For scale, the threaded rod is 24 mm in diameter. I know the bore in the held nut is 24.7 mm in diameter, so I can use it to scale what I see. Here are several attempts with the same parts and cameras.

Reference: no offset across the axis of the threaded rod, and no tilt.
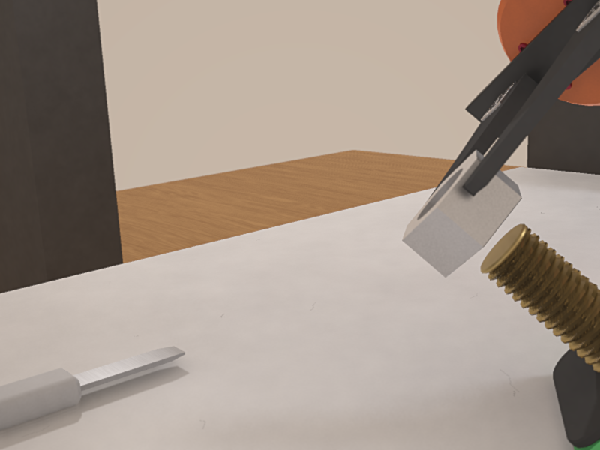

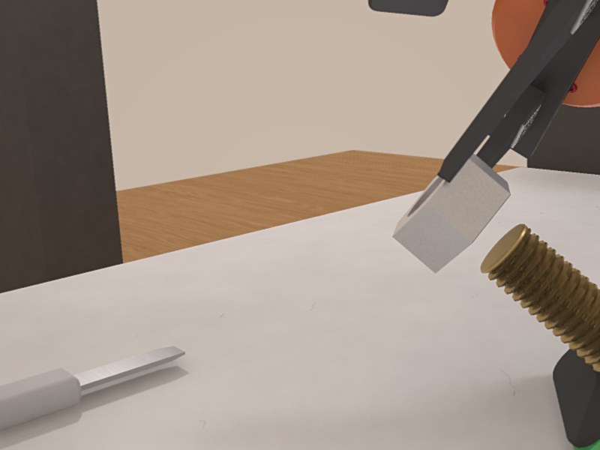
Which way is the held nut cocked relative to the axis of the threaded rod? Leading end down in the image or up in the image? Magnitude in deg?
0 degrees
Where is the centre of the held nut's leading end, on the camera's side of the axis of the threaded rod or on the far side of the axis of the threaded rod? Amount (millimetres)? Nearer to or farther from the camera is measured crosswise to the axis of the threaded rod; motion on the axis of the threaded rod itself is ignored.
2.0 mm to the far side
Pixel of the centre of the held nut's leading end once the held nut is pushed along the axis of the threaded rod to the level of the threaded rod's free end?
(497,249)

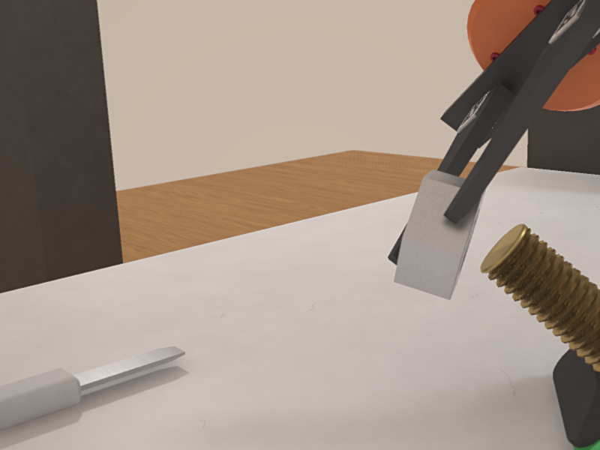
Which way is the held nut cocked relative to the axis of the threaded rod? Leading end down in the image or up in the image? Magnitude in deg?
24 degrees up
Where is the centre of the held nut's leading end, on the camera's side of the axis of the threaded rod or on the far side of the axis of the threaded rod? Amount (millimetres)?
7.8 mm to the camera's side
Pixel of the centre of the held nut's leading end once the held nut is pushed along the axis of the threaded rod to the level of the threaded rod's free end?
(493,262)

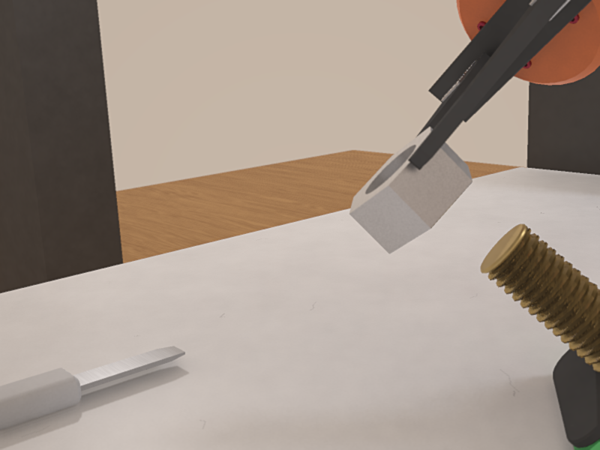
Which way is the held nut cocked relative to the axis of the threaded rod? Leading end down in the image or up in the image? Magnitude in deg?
5 degrees down
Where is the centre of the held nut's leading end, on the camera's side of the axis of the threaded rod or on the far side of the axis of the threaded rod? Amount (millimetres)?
2.7 mm to the camera's side
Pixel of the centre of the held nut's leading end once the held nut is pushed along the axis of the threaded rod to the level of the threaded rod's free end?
(490,261)

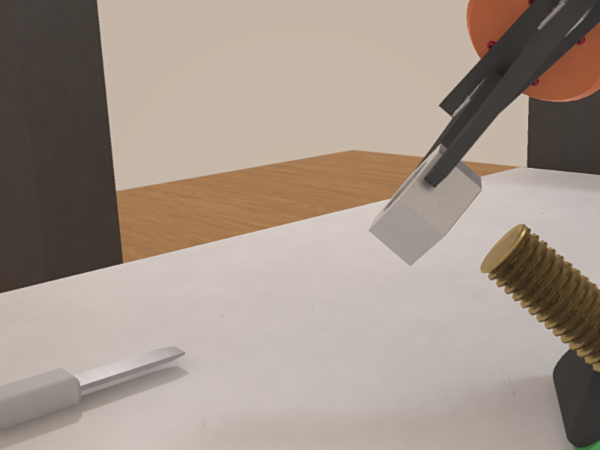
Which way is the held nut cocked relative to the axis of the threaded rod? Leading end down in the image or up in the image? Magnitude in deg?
0 degrees
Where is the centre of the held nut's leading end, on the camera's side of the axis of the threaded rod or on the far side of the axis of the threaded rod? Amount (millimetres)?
9.9 mm to the far side
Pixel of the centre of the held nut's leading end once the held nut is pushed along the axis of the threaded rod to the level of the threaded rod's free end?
(486,255)

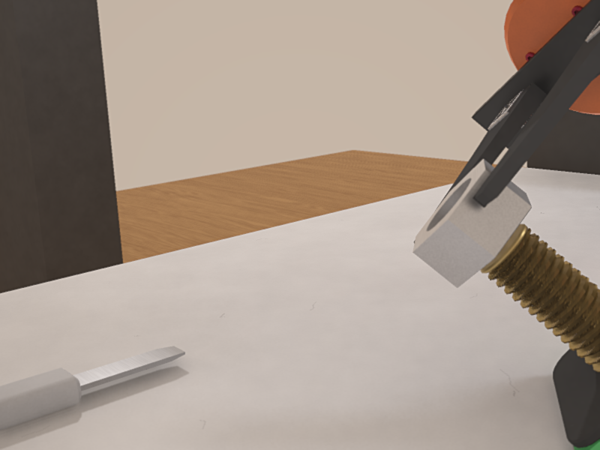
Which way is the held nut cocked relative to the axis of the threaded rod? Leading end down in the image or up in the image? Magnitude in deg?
2 degrees up
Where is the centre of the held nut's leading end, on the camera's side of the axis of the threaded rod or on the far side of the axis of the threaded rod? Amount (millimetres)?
0.0 mm
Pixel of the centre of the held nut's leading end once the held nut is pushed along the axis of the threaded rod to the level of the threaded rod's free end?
(500,247)

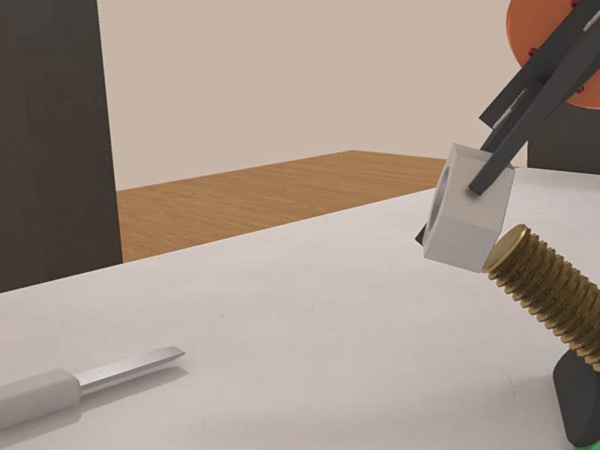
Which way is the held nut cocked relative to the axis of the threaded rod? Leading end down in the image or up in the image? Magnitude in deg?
25 degrees up
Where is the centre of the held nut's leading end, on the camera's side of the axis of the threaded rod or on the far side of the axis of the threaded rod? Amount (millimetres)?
1.1 mm to the camera's side
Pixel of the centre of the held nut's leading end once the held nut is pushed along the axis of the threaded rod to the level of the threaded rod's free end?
(515,232)
